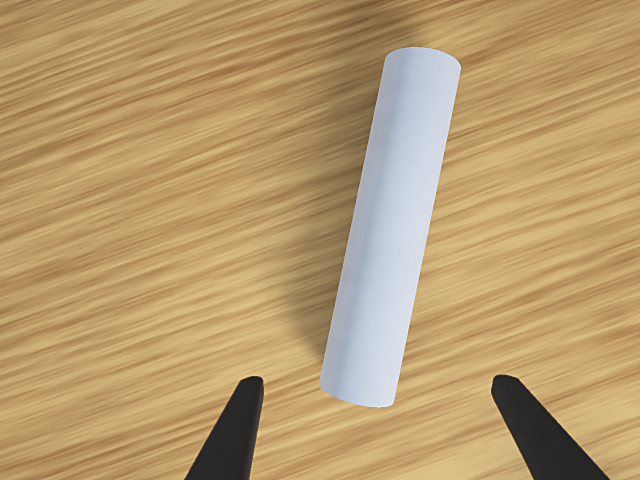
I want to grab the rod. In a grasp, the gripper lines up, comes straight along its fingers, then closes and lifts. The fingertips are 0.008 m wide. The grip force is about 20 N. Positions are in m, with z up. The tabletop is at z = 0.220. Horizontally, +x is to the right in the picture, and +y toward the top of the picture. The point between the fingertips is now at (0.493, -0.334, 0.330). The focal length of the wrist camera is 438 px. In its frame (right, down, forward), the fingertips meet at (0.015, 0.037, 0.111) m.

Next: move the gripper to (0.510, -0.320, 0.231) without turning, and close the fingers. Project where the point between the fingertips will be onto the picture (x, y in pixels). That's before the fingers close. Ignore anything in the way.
(389, 292)

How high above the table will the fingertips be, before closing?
0.011 m

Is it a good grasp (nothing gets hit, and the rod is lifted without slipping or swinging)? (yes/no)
yes
